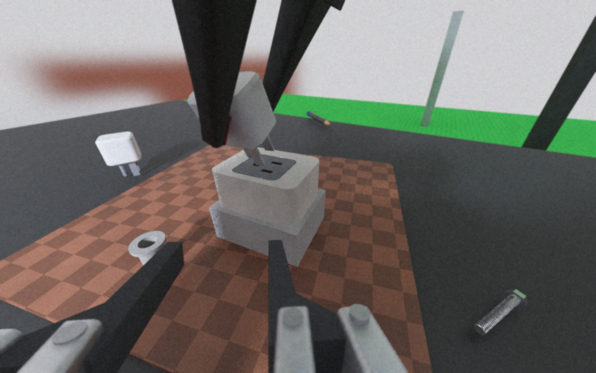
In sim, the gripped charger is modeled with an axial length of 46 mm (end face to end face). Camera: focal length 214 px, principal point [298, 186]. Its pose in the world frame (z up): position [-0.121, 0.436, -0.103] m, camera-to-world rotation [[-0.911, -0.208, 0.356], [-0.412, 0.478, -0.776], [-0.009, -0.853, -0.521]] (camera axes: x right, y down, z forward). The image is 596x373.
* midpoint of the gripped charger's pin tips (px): [258, 156]
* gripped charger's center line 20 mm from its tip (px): [245, 130]
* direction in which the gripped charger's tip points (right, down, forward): [0.23, 0.61, 0.76]
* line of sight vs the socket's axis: 65°
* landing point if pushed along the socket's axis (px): [260, 168]
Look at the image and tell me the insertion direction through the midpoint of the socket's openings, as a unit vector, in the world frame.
[0.00, 0.00, -1.00]
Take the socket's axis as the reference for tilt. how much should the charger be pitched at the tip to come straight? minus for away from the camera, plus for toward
+17°
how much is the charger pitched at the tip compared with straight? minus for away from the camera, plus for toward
-17°
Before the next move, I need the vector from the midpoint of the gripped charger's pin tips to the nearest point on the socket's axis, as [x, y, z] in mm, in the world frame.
[-0.4, -5.5, 0.0]
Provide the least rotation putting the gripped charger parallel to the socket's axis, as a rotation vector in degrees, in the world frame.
[23, -4, 0]
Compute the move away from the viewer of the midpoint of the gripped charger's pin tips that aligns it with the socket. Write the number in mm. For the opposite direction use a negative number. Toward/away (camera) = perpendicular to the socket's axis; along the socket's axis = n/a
4.2
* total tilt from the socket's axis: 24°
